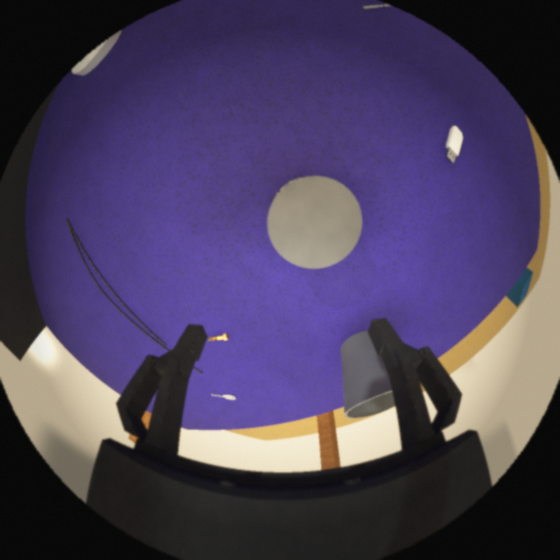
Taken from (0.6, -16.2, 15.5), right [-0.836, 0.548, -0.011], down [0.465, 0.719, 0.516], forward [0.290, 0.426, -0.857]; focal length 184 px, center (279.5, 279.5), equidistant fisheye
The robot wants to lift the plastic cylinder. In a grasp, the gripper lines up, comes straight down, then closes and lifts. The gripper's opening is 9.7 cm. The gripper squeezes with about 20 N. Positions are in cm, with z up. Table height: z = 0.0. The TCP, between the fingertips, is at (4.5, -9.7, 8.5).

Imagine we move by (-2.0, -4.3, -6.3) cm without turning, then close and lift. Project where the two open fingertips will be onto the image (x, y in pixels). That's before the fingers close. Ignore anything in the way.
(213, 224) and (341, 218)

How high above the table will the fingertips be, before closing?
2.2 cm

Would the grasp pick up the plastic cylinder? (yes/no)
no

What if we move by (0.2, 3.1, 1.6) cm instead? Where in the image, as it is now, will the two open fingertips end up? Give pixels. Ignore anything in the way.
(233, 379) and (383, 369)
